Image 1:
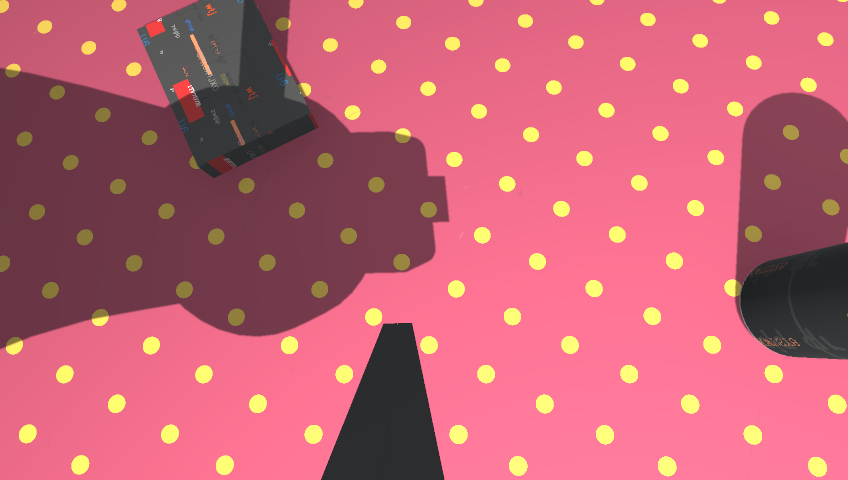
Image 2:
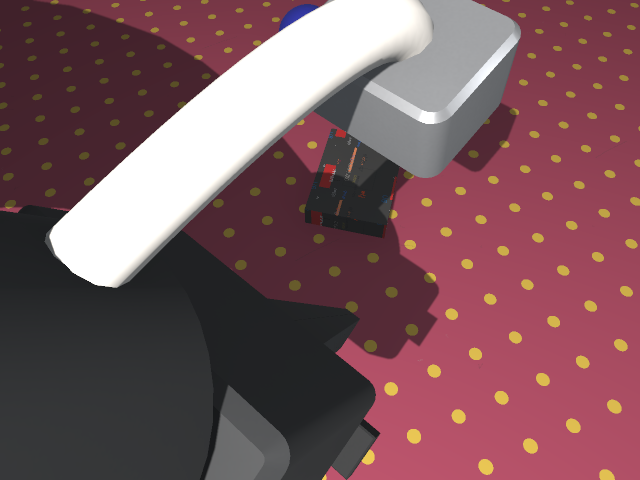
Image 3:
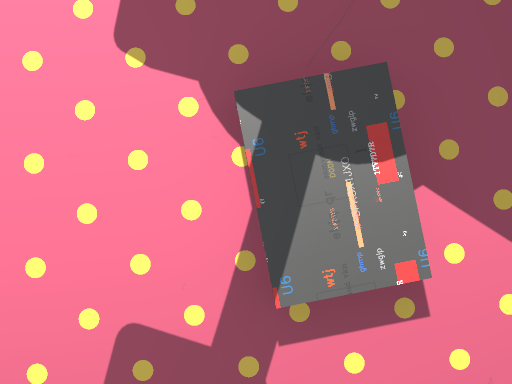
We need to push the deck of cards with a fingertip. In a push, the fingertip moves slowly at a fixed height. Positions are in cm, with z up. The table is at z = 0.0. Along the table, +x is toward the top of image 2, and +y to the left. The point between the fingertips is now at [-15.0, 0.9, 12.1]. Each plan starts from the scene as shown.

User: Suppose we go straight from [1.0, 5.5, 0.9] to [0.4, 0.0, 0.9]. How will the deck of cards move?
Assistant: It slides, and turns counterclockwise by about 30° (seen from above).

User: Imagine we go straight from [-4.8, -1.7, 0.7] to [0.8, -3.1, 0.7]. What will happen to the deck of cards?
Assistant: It slides, and turns counterclockwise by about 15° (seen from above).

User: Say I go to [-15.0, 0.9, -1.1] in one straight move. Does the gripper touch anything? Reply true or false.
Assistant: true

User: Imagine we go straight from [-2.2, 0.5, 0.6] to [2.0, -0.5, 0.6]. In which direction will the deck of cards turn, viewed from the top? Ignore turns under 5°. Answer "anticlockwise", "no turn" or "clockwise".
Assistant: no turn
